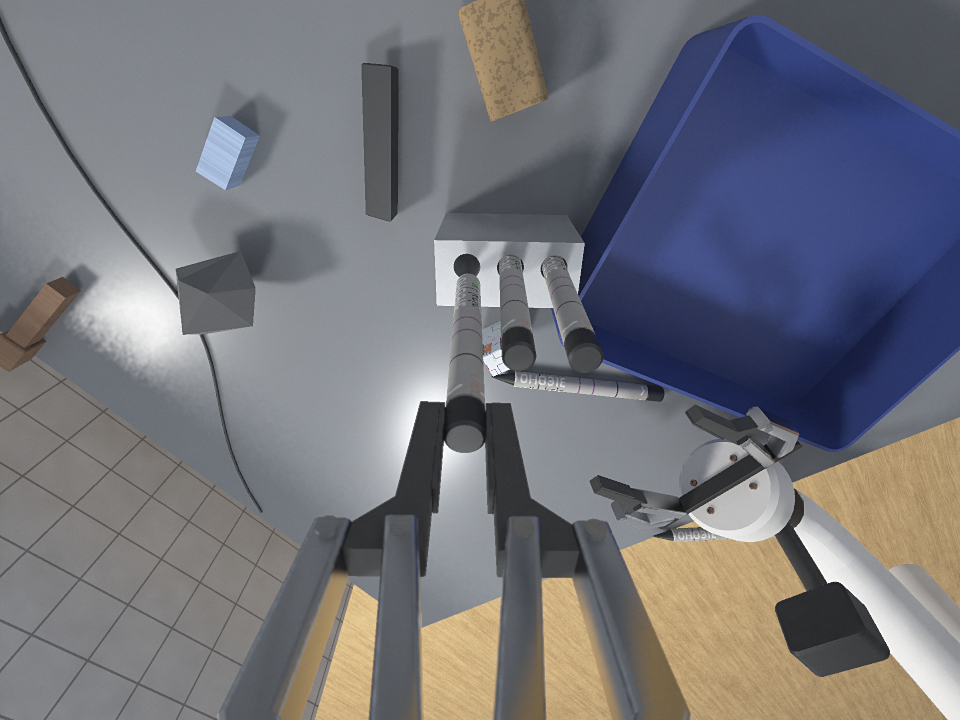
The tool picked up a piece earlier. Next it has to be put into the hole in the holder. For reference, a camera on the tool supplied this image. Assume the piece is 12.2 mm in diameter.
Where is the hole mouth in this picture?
(466, 266)

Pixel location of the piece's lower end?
(468, 272)

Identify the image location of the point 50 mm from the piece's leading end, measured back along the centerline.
(467, 311)

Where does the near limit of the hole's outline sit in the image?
(468, 253)

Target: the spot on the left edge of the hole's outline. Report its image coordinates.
(453, 264)

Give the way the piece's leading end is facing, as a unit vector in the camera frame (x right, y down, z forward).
[-0.01, -0.52, 0.86]

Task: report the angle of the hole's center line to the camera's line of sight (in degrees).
19 degrees

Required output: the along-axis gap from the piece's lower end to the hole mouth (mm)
0.2 mm

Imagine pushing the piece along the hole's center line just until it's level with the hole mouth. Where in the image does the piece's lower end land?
(468, 272)

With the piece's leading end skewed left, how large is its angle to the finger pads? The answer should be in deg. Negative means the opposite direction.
0

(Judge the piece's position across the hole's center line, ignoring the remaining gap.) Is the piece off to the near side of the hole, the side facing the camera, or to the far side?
far

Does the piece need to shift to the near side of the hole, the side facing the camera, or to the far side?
near

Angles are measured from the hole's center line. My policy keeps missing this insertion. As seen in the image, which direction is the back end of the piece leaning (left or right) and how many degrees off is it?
Right, 2 degrees

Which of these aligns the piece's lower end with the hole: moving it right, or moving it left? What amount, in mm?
left, 1.4 mm

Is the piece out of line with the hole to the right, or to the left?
right
